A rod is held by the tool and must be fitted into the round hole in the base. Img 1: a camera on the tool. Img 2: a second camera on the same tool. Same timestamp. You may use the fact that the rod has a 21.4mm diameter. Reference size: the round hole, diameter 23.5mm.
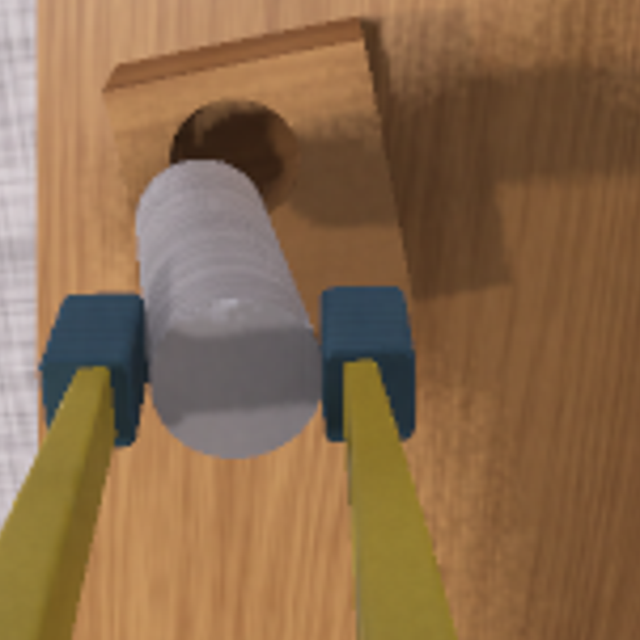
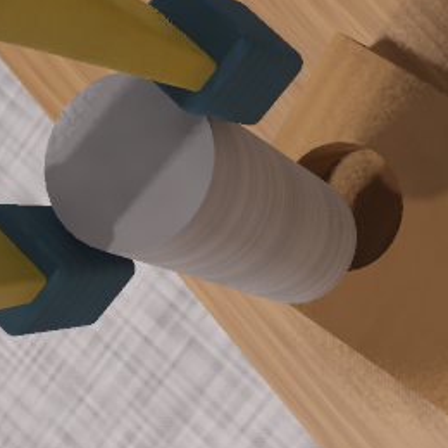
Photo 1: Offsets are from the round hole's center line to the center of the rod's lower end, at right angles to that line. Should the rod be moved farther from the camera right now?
No
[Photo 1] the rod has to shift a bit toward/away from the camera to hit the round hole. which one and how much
toward, 4.1 mm
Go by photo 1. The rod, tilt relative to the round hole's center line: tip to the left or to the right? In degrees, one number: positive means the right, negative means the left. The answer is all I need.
-7
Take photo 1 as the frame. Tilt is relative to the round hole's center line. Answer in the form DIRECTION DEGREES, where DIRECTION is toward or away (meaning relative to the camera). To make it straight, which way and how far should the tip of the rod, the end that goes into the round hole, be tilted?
toward 4
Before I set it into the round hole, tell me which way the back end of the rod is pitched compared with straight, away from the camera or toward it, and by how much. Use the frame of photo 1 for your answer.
Toward the camera by 4°
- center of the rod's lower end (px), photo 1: [200, 221]
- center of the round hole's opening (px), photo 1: [234, 161]
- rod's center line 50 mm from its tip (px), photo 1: [226, 330]
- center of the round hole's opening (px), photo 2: [339, 207]
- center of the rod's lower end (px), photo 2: [293, 238]
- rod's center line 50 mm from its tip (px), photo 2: [181, 186]
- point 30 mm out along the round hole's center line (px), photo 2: [282, 201]
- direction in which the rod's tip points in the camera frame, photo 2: [0.32, 0.14, 0.94]
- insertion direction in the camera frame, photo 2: [0.37, 0.01, 0.93]
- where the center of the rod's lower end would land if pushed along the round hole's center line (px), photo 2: [334, 239]
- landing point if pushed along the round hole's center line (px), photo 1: [208, 179]
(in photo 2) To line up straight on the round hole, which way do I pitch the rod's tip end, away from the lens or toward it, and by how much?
Toward the lens, 2°
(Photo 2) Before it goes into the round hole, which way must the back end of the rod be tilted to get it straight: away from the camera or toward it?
The back end must be tilted 2° away from the camera.
